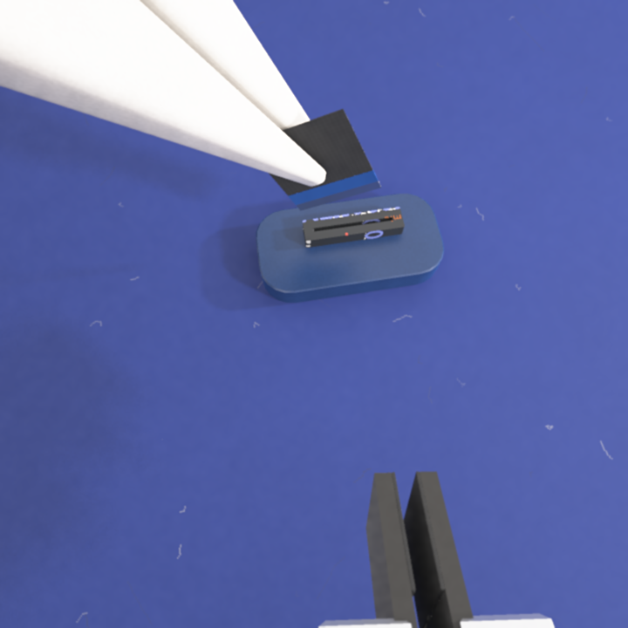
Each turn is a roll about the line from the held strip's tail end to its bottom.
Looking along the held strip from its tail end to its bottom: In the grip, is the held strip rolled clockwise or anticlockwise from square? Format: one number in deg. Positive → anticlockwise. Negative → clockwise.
13

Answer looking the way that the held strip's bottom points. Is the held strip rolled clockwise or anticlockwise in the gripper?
Anticlockwise
